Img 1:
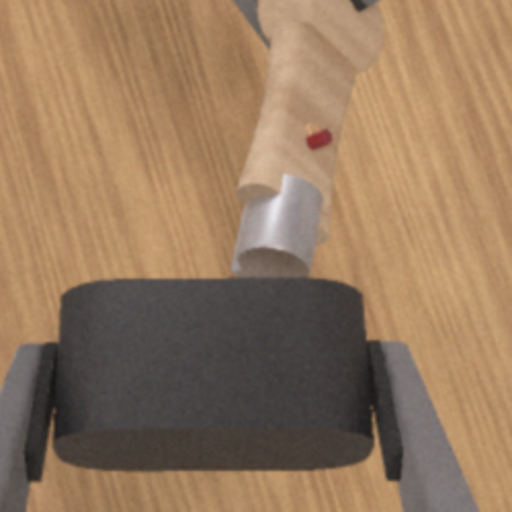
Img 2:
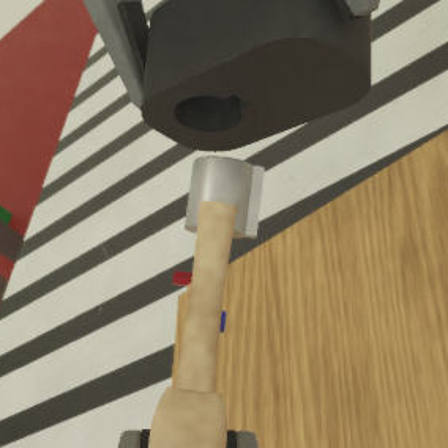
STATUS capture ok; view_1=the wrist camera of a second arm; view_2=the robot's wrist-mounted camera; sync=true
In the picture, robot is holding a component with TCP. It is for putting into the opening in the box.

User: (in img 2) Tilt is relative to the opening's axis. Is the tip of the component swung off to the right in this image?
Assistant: Yes.

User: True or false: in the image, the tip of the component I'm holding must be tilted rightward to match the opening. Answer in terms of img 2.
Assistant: False

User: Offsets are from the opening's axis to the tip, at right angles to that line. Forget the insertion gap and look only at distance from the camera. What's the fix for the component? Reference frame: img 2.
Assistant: Move it toward the camera.

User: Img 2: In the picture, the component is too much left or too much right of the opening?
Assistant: Too much right

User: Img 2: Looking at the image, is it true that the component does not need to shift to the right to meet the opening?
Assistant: Yes

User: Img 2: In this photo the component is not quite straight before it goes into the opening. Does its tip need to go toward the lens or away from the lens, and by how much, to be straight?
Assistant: Away from the lens, 14°

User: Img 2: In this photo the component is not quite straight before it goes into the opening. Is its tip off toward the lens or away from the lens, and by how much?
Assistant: Toward the lens, 14°
